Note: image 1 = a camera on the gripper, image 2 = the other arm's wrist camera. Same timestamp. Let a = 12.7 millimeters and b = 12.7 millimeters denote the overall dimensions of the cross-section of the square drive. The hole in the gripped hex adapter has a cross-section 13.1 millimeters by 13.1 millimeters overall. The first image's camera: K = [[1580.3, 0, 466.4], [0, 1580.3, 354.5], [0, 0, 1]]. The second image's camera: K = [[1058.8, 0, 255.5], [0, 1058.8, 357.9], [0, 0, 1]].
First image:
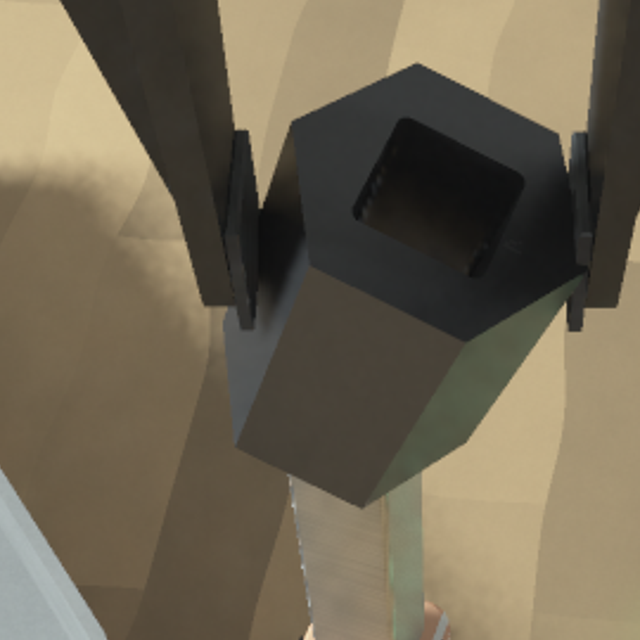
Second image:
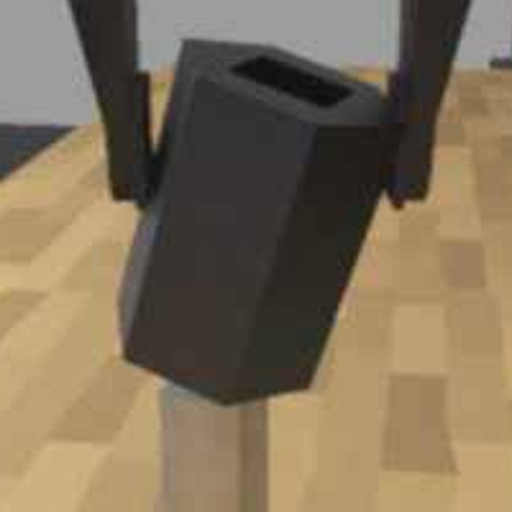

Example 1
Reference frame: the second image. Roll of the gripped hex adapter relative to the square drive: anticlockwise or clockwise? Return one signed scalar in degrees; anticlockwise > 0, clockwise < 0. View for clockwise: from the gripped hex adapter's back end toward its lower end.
-1.5
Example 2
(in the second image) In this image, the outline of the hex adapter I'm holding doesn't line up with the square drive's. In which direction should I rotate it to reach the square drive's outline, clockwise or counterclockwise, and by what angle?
Counterclockwise, 1.5°.
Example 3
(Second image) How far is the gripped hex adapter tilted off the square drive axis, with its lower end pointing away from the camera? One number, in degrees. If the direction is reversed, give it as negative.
6.8
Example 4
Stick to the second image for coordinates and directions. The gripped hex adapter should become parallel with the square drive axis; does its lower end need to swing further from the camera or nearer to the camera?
Nearer
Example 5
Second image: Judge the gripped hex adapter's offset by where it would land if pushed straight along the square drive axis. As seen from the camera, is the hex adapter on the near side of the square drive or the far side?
near
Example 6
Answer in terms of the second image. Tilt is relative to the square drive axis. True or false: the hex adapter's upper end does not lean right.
false
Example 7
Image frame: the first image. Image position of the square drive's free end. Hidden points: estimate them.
(351, 401)
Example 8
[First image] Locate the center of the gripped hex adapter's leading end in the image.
(344, 384)
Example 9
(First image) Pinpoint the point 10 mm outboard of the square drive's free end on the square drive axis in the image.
(346, 351)
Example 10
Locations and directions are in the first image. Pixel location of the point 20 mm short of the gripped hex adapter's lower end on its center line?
(390, 295)
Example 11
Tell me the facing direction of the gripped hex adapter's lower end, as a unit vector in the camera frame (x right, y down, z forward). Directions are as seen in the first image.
[-0.29, 0.46, 0.84]
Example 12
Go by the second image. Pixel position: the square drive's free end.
(214, 381)
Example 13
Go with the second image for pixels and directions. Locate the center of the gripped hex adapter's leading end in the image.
(211, 346)
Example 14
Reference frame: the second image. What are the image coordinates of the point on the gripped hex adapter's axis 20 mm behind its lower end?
(251, 216)
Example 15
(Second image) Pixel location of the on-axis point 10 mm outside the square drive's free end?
(213, 316)
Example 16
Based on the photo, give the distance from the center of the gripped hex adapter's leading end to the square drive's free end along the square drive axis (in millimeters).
6.2
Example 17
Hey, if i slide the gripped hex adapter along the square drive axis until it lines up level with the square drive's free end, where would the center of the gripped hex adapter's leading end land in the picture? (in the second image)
(211, 387)
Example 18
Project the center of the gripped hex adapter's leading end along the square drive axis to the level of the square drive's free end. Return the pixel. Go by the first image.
(347, 414)
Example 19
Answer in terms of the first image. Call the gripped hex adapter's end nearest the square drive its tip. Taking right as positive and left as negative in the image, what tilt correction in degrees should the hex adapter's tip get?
15.3°
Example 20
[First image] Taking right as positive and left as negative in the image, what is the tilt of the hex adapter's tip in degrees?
-15.3°
